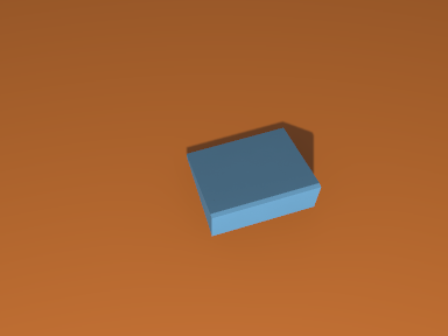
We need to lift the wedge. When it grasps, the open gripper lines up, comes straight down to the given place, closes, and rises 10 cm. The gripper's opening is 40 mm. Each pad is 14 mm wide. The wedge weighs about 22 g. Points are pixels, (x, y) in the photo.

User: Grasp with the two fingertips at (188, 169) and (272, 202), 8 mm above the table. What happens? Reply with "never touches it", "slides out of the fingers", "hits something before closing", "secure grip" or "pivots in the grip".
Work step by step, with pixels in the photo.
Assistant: Way in: a finger hits the wedge at (275, 196).
Answer: hits something before closing
